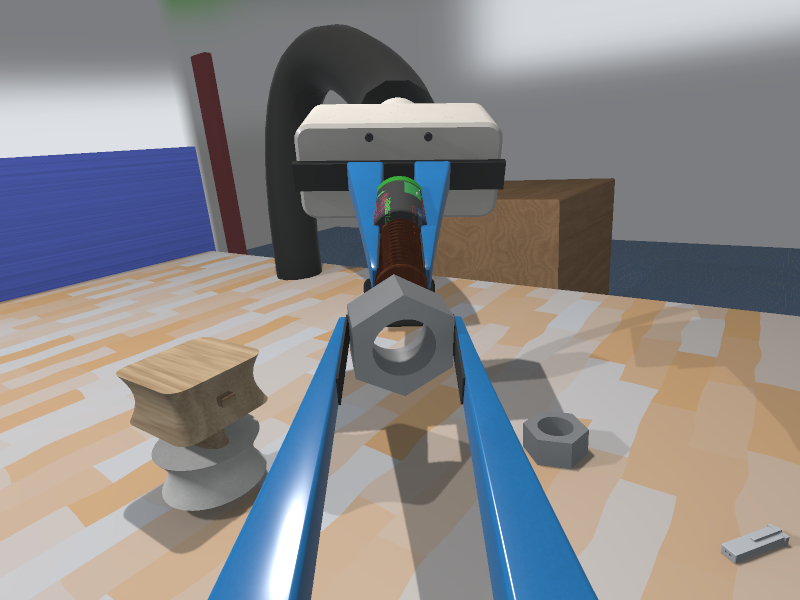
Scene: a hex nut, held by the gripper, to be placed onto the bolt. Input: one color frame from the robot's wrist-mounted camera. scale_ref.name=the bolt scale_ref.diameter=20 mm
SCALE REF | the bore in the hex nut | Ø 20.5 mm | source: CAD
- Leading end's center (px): [394, 323]
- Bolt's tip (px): [401, 288]
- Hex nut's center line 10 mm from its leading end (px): [400, 337]
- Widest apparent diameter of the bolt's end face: 49 px
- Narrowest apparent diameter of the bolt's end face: 42 px
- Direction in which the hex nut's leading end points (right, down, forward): [-0.19, -0.42, 0.89]
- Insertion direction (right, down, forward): [-0.01, -0.53, 0.85]

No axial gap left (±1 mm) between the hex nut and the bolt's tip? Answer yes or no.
No
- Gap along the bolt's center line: 14.3 mm
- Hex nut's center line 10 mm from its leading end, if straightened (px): [394, 340]
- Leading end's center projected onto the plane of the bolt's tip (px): [394, 301]

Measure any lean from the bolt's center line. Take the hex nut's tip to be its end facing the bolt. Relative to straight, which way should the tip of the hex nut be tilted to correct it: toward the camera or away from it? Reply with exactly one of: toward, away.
toward

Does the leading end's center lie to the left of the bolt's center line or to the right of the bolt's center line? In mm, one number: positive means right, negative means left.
-2.4

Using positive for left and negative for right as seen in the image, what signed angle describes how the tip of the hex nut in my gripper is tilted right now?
10.7°

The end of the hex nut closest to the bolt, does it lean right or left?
It leans left.

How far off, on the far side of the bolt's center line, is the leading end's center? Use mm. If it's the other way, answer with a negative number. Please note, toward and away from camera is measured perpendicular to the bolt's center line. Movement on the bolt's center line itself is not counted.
5.6
